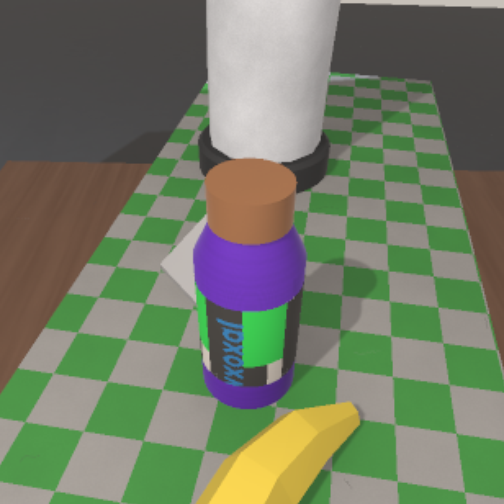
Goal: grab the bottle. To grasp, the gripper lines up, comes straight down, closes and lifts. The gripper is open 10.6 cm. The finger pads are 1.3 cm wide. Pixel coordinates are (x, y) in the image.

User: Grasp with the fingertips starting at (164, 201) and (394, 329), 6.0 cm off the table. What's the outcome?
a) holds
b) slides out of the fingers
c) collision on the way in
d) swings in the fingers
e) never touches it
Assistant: a
